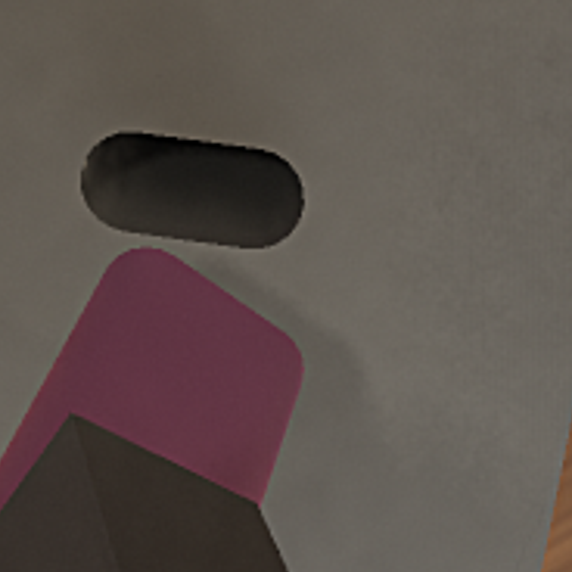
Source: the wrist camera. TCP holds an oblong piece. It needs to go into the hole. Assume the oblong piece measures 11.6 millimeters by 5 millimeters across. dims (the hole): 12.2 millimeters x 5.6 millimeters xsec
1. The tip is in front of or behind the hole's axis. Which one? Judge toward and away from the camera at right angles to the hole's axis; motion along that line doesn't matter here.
behind
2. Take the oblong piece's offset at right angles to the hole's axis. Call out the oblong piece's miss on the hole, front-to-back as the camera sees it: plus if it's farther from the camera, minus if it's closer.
+1 mm
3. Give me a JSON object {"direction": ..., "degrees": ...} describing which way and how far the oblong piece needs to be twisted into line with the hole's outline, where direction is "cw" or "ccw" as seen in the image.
{"direction": "ccw", "degrees": 27}
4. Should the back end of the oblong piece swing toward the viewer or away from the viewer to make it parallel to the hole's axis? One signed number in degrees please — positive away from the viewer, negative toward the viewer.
+3
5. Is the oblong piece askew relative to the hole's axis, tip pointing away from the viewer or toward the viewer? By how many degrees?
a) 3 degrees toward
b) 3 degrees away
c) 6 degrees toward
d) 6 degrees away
b
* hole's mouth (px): [191, 190]
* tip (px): [201, 332]
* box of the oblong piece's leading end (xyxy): [99, 248, 303, 414]
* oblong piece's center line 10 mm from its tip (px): [171, 400]
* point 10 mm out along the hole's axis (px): [163, 255]
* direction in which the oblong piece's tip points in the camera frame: [0.23, -0.48, 0.85]
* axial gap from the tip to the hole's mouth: 14 mm
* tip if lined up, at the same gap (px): [151, 283]
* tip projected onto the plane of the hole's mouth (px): [238, 237]
